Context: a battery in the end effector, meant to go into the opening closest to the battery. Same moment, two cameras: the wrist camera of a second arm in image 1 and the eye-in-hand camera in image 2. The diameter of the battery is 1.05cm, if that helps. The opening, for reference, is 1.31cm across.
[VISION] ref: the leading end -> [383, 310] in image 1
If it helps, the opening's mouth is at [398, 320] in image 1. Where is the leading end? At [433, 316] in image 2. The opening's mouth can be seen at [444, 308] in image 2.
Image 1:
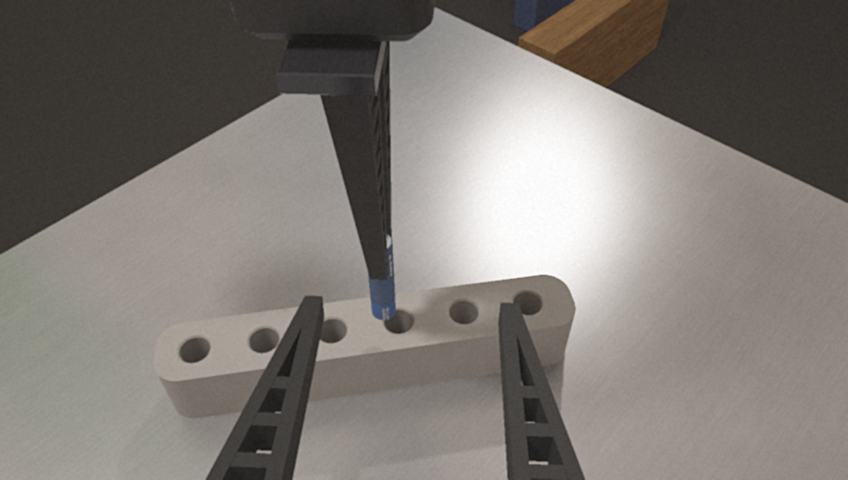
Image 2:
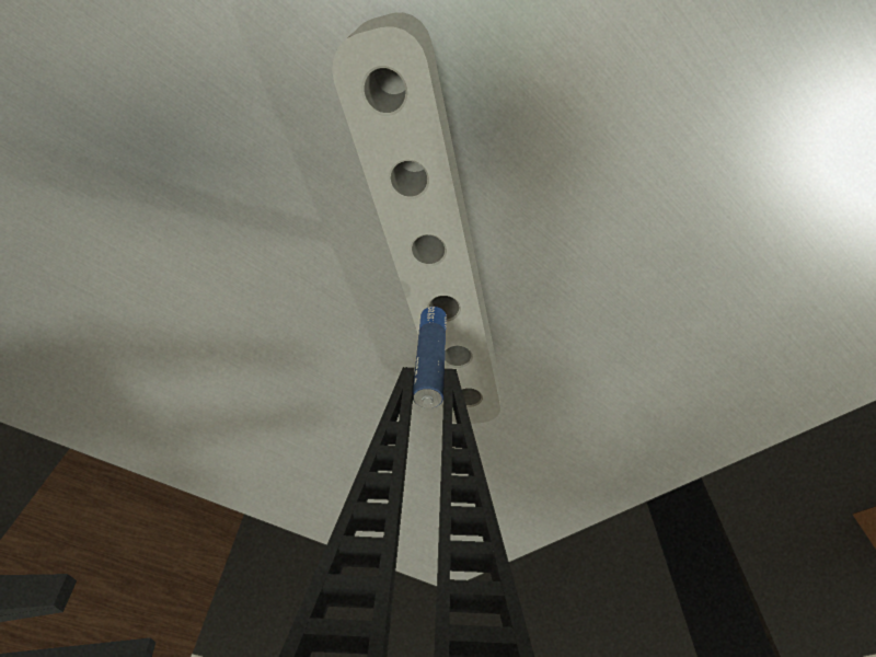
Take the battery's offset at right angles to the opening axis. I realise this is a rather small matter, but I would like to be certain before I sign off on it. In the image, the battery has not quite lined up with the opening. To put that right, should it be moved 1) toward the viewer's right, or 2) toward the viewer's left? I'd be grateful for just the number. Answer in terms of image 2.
1
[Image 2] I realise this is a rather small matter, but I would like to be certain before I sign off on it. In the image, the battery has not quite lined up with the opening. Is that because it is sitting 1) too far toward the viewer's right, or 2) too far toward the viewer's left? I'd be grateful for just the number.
2
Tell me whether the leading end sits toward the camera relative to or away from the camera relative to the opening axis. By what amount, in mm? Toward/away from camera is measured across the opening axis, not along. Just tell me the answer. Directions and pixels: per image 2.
toward, 5 mm
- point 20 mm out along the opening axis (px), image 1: [397, 292]
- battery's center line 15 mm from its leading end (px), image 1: [382, 288]
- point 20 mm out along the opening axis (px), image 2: [442, 339]
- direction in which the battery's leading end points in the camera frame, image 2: [0.04, -0.65, 0.76]
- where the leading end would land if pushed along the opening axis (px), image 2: [434, 298]
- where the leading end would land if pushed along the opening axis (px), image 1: [385, 327]
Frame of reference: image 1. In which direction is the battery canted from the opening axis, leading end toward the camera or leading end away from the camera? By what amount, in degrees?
0°
